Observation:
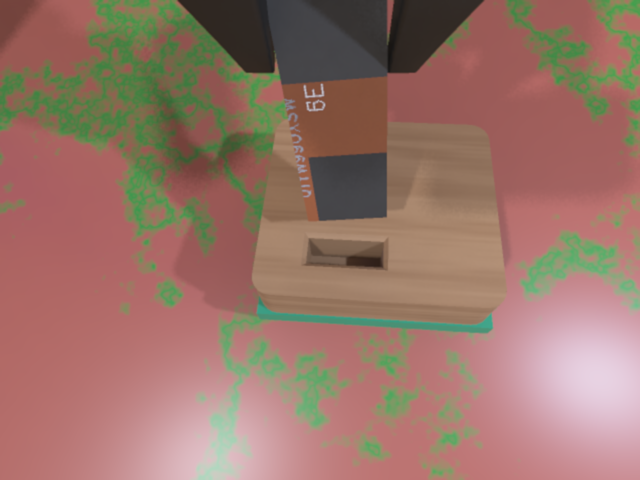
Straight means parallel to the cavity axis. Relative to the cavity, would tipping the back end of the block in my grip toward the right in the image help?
Yes
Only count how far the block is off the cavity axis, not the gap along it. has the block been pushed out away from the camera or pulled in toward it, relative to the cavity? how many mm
pushed out away from the camera, 6.6 mm
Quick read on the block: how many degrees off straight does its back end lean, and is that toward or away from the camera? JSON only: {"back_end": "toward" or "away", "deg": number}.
{"back_end": "away", "deg": 14}
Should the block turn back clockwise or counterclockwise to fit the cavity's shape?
clockwise
